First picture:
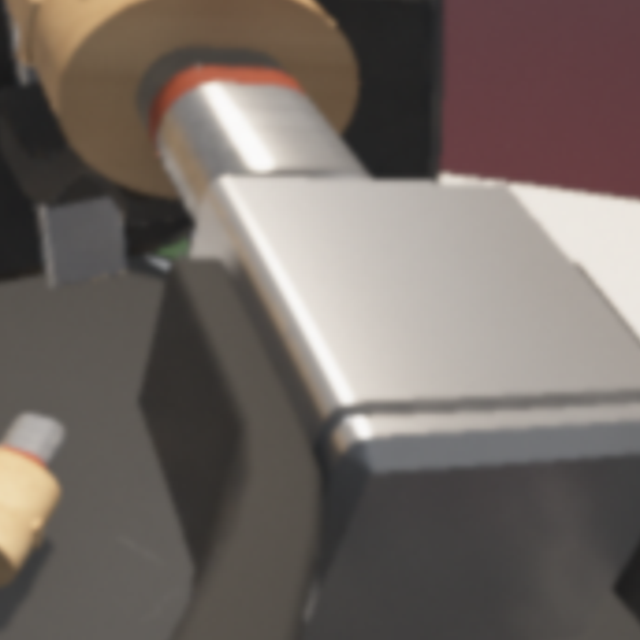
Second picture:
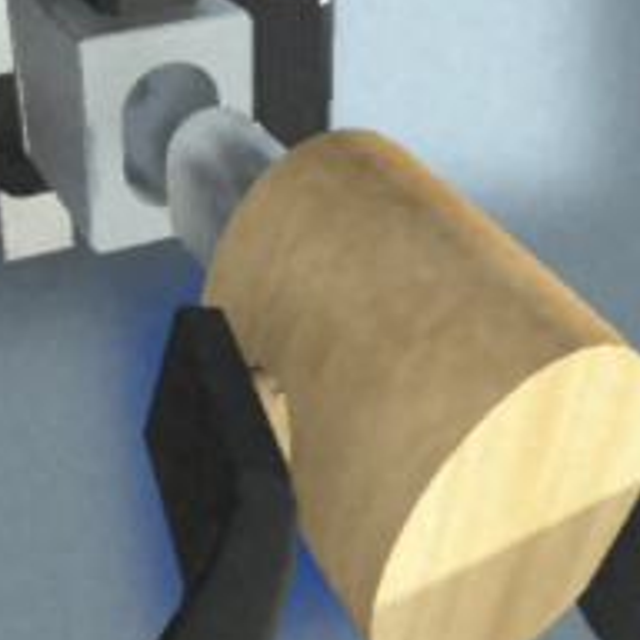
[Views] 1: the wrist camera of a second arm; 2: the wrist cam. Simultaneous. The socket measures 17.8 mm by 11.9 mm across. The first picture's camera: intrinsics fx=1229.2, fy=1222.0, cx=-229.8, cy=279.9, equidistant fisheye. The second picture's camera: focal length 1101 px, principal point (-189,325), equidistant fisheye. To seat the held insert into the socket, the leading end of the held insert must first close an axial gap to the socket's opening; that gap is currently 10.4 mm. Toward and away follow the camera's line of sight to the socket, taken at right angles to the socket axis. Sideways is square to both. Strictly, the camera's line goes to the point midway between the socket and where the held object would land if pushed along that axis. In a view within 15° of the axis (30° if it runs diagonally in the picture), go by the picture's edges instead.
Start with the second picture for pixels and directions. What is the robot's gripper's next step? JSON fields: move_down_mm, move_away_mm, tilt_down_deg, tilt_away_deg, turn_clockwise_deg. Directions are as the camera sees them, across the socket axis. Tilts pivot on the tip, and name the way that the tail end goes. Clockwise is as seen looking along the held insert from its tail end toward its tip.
{"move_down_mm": 0.1, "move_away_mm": 0.4, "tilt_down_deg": 0, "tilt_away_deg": 0, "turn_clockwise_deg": 0}
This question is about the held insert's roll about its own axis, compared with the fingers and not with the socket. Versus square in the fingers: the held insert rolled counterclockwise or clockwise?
counterclockwise
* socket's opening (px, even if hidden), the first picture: (337,292)
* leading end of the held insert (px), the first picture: (296,221)
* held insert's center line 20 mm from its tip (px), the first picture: (223,110)
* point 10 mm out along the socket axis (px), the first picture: (294,222)
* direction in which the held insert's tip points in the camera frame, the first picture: [0.00, 0.57, -0.82]
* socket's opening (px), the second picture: (172,136)
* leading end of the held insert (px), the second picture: (211,176)
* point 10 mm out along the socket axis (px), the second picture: (210,177)
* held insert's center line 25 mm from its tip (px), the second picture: (332,308)
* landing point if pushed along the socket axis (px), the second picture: (170,134)
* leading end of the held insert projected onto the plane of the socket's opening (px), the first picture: (341,294)
